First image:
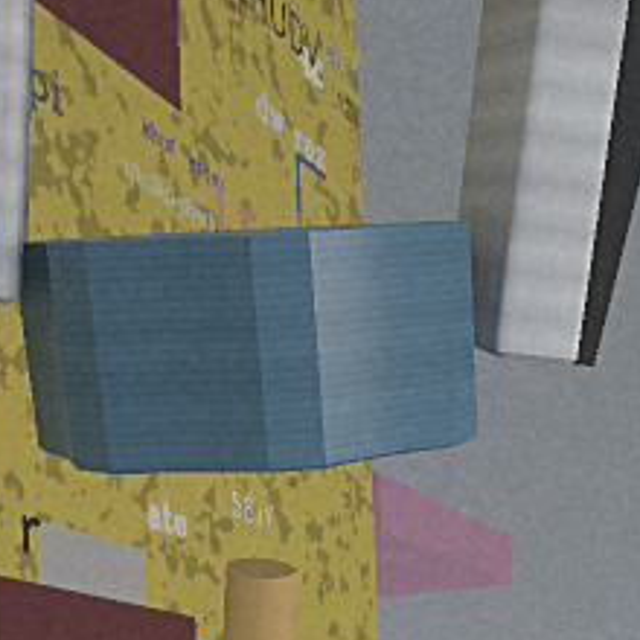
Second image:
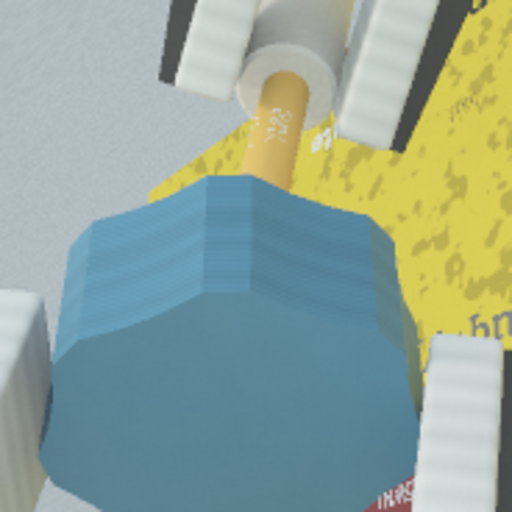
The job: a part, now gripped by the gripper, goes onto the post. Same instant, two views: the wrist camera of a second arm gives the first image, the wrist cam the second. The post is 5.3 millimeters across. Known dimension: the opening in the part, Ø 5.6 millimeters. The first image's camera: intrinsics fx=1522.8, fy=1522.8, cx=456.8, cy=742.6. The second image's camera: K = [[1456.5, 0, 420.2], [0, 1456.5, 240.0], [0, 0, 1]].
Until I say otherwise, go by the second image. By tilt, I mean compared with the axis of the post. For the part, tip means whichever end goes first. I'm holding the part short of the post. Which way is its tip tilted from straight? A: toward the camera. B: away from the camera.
A
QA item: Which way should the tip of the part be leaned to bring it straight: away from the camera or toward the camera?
The tip should be leaned 3° away from the camera.
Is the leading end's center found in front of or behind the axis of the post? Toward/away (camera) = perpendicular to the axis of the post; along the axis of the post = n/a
Behind
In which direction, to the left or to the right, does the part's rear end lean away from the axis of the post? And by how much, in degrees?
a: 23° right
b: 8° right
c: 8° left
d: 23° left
b
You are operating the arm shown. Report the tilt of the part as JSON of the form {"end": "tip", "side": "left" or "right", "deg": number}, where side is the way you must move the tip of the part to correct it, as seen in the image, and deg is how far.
{"end": "tip", "side": "right", "deg": 8}
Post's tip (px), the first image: (261, 567)
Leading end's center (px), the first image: (265, 437)
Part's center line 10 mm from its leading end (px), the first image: (254, 299)
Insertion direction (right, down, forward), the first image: [-0.10, 0.92, 0.38]
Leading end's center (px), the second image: (237, 314)
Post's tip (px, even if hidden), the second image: (251, 237)
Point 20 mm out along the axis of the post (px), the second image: (219, 374)
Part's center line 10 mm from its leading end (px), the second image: (236, 394)
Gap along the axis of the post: 9.5 mm
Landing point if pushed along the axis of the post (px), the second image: (251, 252)
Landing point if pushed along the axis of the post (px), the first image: (259, 560)
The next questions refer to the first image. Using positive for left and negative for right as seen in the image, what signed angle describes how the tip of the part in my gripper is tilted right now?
-8°
